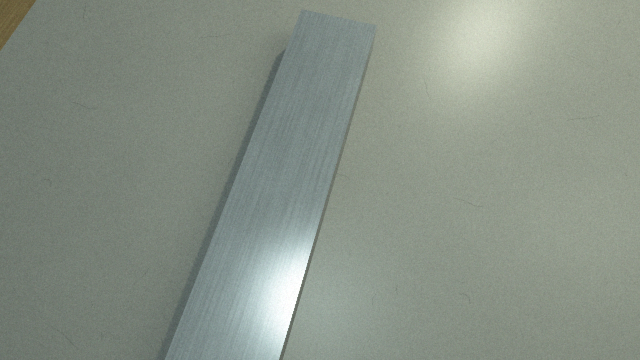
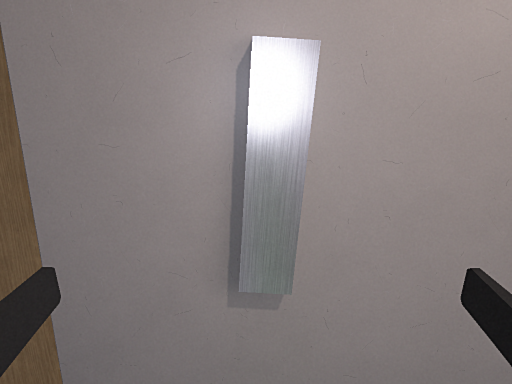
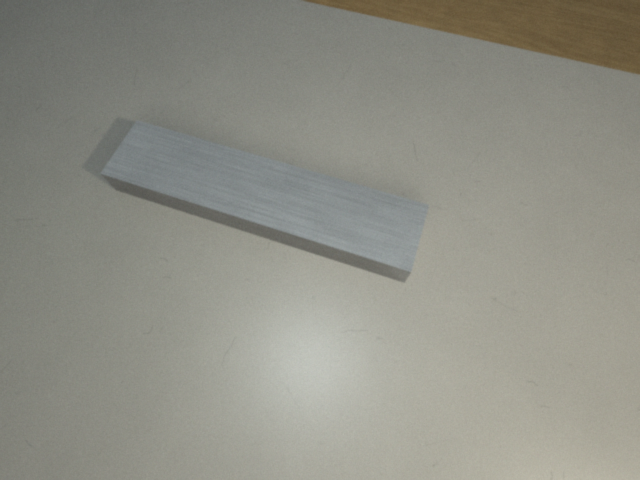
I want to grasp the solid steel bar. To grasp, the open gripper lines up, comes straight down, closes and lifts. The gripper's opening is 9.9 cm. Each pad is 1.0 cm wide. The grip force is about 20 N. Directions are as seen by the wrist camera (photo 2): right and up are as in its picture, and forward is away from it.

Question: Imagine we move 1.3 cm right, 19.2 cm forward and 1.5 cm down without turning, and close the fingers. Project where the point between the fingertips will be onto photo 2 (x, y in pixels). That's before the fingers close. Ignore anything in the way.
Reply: (273, 239)

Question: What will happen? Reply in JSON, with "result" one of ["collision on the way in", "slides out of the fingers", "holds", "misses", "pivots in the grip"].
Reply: {"result": "pivots in the grip"}
